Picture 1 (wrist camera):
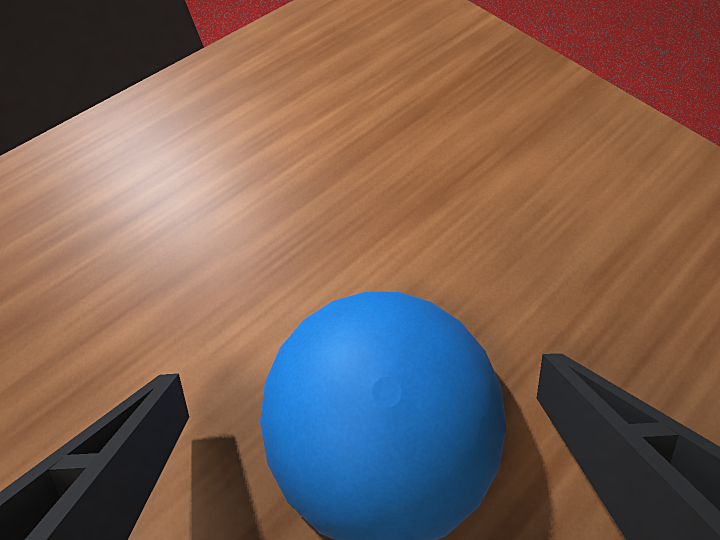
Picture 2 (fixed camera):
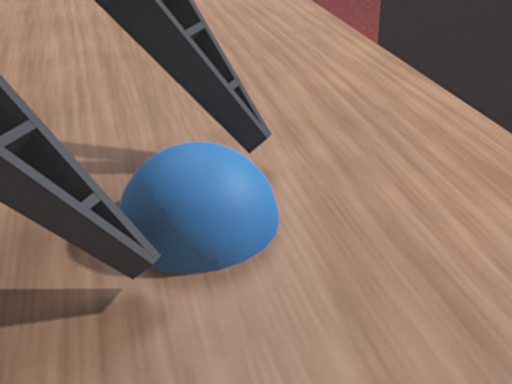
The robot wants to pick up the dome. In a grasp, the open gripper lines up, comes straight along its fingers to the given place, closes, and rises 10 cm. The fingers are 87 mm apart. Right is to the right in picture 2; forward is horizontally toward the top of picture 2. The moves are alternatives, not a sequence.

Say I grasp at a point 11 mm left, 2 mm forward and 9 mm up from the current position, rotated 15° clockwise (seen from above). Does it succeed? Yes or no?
No

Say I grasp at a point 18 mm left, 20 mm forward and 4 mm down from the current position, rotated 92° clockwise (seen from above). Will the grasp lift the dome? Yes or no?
No

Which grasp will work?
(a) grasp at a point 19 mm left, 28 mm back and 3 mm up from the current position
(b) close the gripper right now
(b)
